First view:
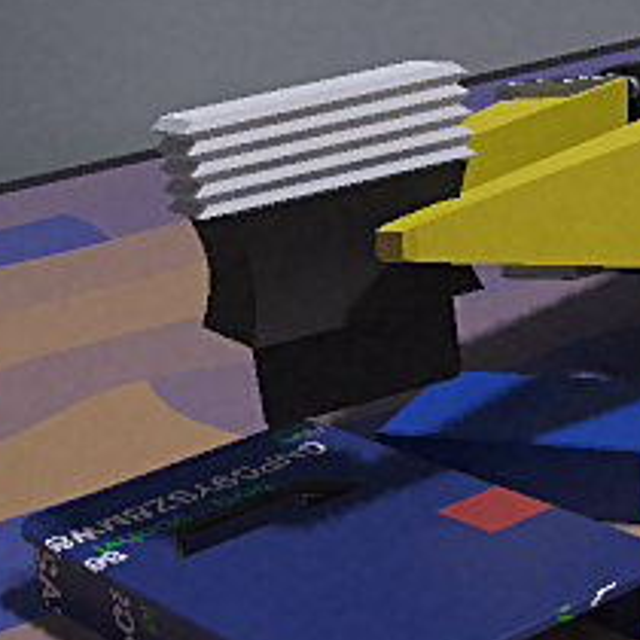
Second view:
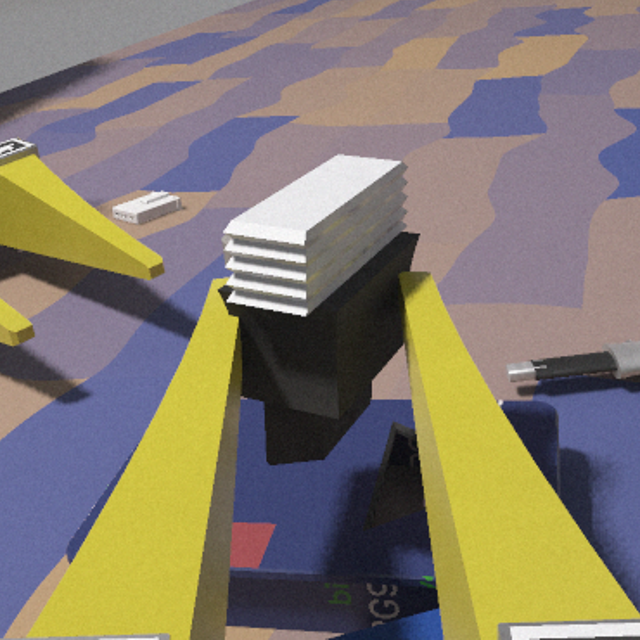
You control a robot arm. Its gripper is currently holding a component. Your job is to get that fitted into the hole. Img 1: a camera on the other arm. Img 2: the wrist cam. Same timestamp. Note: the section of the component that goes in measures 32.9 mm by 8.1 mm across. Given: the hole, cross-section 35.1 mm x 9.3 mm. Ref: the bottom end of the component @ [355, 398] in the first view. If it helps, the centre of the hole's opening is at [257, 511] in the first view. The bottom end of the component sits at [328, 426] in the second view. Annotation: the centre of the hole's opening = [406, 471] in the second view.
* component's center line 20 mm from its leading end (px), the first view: [335, 268]
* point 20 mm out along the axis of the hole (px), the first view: [242, 391]
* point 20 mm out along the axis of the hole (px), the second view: [397, 380]
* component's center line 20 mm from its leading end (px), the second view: [326, 326]
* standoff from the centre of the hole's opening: 17 mm
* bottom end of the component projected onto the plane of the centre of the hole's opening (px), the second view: [338, 508]
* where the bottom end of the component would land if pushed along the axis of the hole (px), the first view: [365, 504]
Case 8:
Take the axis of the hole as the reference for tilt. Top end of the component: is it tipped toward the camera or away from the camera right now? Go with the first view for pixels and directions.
away
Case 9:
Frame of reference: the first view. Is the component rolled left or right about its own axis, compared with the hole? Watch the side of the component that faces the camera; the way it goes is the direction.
left
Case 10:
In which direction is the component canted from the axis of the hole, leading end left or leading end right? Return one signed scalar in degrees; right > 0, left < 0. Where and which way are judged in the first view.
3
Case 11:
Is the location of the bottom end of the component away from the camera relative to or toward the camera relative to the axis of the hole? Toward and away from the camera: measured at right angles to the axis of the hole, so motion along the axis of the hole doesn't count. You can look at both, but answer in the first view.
toward
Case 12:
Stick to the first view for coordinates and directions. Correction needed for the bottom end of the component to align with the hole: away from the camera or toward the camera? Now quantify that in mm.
2 mm away
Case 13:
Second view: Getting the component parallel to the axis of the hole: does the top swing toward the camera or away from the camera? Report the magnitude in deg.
1° away
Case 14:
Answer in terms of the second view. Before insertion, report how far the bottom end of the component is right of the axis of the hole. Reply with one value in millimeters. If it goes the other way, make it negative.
-14
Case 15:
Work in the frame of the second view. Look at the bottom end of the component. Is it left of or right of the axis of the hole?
left
